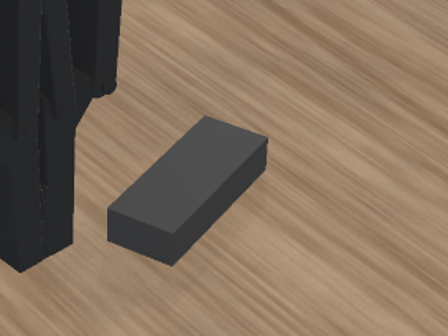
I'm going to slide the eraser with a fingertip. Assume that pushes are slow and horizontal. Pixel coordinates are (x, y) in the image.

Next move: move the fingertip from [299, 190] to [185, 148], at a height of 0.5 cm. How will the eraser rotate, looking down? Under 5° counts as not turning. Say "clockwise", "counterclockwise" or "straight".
counterclockwise
